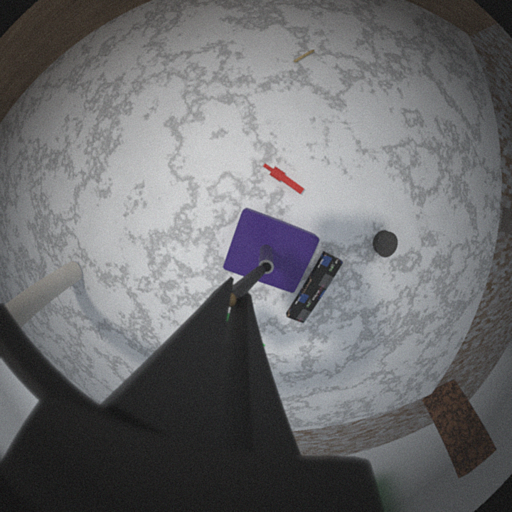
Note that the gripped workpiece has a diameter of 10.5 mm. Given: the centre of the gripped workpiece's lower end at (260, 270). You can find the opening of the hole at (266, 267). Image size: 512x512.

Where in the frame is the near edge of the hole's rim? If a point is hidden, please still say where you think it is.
(266, 262)
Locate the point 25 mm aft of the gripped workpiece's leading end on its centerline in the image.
(255, 275)
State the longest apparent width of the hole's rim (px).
11
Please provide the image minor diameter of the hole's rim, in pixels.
10
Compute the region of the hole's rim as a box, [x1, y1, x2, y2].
[260, 262, 271, 272]
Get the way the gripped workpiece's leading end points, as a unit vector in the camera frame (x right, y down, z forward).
[0.22, -0.11, 0.97]
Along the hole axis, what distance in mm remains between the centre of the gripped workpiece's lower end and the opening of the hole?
Unclear from this far: roughly 0 to 21 mm. A closer look would help.
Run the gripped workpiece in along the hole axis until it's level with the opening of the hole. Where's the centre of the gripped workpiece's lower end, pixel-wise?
(260, 266)
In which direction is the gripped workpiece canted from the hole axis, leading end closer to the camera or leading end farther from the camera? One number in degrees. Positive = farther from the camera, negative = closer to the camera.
13
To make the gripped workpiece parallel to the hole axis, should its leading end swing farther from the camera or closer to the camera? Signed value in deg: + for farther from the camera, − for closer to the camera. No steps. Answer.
-13
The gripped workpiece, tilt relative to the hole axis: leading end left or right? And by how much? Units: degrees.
10° right
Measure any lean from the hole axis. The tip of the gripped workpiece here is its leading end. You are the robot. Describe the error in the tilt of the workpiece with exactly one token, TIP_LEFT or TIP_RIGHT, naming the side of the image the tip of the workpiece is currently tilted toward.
TIP_RIGHT
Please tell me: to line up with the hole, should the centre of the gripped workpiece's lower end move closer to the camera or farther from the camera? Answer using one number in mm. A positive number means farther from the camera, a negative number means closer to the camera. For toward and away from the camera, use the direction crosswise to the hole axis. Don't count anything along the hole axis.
0.4
